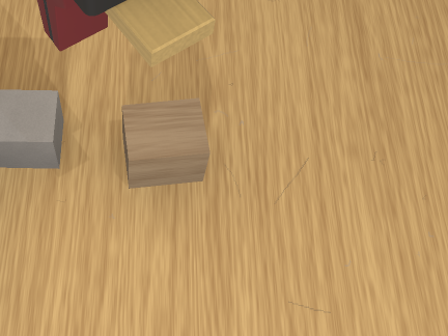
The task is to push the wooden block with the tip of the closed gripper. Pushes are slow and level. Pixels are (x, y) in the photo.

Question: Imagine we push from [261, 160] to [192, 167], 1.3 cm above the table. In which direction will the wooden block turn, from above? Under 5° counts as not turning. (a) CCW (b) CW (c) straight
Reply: b
